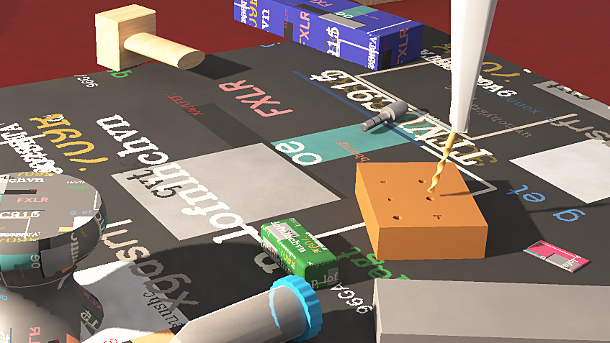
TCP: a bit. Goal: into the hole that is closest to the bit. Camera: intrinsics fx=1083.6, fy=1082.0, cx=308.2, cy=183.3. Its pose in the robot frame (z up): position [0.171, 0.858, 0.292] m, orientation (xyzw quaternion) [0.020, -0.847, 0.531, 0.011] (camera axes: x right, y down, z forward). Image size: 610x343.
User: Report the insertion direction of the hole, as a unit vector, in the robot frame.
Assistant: [0.00, 0.00, -1.00]

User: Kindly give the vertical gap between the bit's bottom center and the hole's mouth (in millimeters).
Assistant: 3.7

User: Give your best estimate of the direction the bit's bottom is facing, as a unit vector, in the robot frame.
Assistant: [0.19, -0.25, -0.95]

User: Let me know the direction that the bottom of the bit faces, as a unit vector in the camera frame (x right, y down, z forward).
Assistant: [-0.22, 0.74, 0.64]

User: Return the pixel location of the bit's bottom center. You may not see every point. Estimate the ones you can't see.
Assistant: (430,191)

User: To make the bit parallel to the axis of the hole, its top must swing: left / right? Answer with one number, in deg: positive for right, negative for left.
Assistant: -12

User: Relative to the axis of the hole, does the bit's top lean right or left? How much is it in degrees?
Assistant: 12 deg right

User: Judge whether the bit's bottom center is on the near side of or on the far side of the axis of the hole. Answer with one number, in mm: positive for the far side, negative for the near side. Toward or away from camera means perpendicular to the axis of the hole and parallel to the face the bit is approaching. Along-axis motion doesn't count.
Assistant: 1.3

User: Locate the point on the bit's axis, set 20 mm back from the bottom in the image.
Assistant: (441,165)

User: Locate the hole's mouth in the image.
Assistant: (430,198)

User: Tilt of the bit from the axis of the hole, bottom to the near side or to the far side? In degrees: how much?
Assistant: 13 deg to the far side

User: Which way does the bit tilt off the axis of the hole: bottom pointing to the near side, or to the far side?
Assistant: far side

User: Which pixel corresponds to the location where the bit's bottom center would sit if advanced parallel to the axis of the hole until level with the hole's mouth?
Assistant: (430,197)

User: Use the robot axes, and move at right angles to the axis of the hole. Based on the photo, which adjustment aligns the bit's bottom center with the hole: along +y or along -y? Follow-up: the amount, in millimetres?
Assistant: 1.3 mm +y
